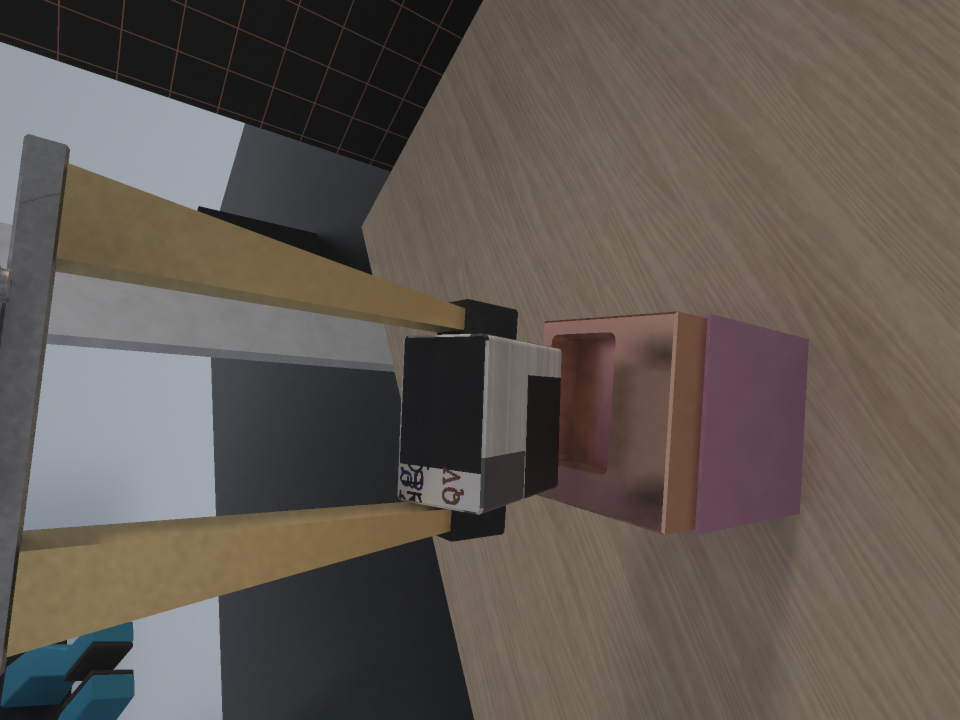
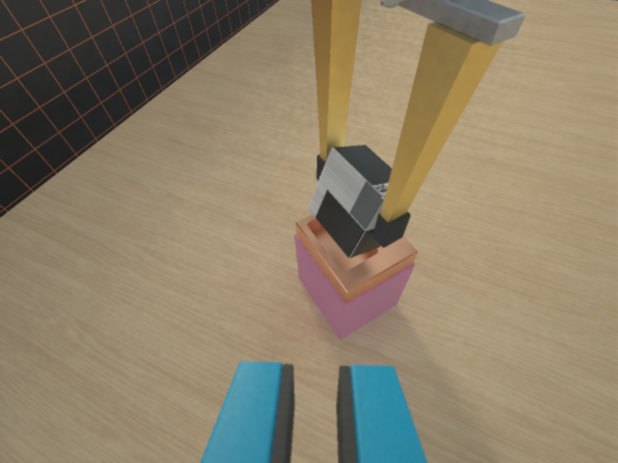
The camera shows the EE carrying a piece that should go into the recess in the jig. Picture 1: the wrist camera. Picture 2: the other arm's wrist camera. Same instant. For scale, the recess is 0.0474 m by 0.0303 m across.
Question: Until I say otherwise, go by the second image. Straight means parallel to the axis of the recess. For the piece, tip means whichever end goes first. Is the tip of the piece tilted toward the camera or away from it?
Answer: toward
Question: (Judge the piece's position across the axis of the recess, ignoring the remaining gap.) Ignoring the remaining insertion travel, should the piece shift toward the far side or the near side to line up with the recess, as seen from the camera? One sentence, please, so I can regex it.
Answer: It should shift toward the far side.
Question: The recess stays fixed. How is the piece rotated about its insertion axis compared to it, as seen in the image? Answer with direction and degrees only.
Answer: counterclockwise 1.9 degrees
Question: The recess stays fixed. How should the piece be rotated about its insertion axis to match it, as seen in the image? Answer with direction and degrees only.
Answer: clockwise 1.9 degrees
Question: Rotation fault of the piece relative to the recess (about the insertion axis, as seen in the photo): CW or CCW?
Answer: CCW
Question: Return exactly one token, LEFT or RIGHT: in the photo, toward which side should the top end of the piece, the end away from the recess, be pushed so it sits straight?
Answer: LEFT
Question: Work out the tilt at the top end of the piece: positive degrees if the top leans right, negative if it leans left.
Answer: +17.1°
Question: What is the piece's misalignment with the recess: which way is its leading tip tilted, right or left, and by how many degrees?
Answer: Left, 17.1 degrees
